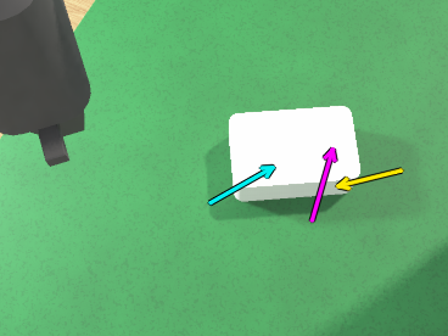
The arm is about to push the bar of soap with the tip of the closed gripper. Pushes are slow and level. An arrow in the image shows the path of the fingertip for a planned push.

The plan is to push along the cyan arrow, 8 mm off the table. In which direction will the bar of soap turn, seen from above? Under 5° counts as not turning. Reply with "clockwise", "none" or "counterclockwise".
none
